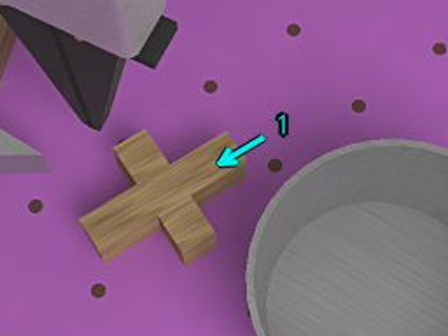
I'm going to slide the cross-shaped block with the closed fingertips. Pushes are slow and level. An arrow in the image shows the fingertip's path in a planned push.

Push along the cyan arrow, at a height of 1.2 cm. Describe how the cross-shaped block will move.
It slides along with almost no turn.
